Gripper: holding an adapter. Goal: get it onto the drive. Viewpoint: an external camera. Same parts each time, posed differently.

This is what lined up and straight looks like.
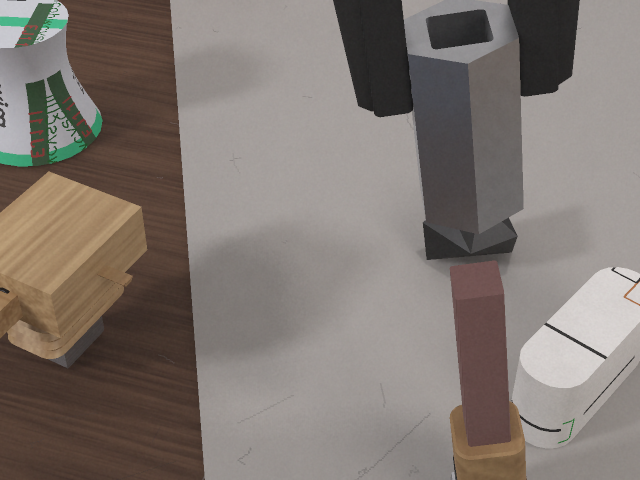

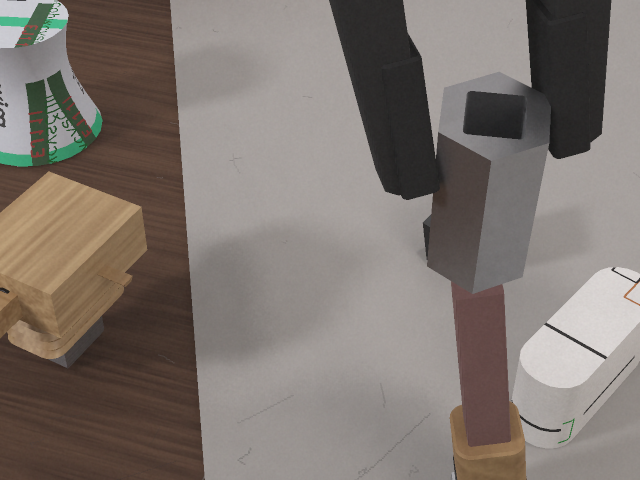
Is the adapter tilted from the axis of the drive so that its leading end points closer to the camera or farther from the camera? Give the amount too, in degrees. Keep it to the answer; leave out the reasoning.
farther, 9°
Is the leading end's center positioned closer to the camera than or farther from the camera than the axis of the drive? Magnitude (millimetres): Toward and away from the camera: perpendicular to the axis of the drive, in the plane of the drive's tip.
closer, 3 mm
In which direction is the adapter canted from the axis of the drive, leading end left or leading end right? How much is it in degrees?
left, 7°
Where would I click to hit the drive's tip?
[476, 279]
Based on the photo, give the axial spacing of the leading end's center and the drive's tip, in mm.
11 mm

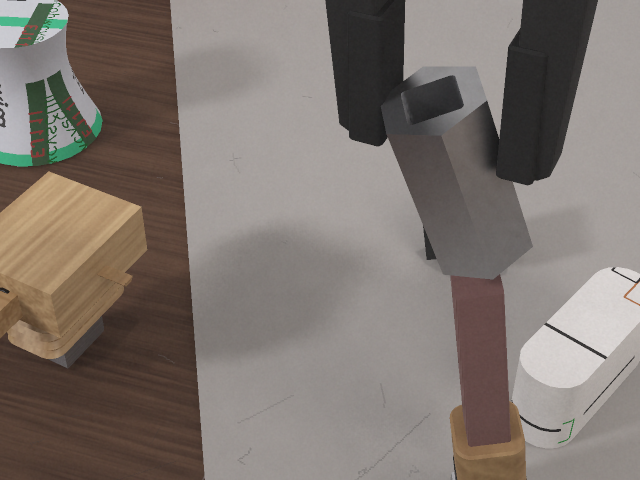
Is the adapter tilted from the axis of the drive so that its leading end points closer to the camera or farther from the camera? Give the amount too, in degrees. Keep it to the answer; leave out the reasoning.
farther, 2°
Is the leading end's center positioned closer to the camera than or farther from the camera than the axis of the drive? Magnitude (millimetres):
farther, 1 mm
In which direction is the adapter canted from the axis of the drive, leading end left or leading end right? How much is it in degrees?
right, 11°
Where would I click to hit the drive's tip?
[476, 279]
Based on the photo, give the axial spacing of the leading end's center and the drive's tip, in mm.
8 mm
